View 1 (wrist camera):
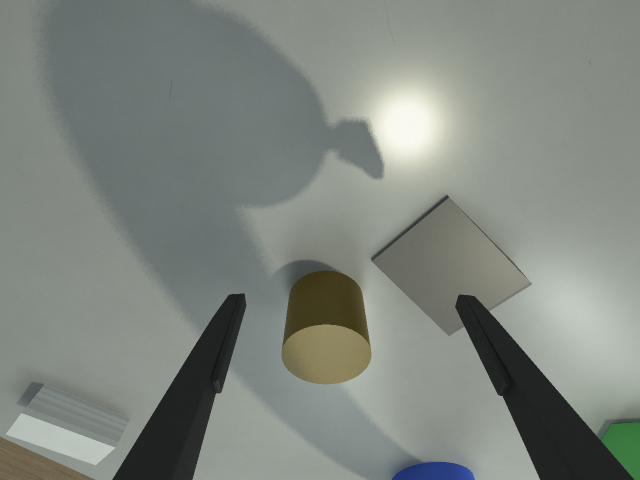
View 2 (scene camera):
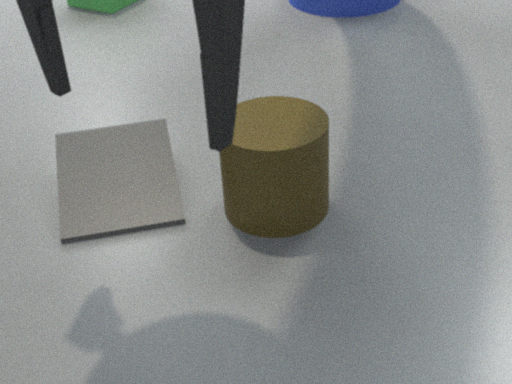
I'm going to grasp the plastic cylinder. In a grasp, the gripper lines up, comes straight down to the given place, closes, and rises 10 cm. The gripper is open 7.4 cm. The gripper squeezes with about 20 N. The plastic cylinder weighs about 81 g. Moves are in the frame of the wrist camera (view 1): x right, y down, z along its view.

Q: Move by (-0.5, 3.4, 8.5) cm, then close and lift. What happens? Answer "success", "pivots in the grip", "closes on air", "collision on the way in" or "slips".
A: success

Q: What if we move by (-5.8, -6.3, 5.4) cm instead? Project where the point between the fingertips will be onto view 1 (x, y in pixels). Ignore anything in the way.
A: (229, 159)

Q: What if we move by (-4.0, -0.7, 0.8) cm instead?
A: (243, 277)

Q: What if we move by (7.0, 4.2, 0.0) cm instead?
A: (550, 418)

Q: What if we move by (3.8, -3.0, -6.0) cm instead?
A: (607, 187)

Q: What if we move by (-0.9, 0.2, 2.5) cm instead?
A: (324, 293)

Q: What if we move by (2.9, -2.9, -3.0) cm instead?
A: (471, 209)

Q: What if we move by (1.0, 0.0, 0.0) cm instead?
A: (379, 299)

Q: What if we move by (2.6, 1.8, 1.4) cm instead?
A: (414, 338)
